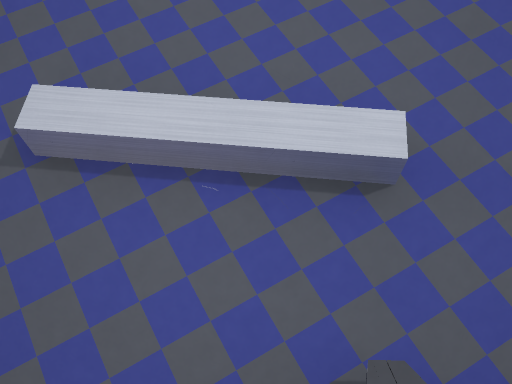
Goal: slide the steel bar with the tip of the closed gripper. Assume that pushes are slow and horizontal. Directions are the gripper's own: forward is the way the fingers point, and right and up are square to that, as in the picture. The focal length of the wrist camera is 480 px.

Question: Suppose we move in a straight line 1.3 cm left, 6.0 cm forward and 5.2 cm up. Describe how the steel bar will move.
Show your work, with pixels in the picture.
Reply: The push goes from (385, 369) to (318, 114).
In the picture, it goes mostly up.
The center of mass is at (212, 134).
The push's line passes right of the center of mass.
Pushing up, right of the center of mass, turns it counterclockwise.
Answer: It slides, and turns counterclockwise by about 15° (seen from above).
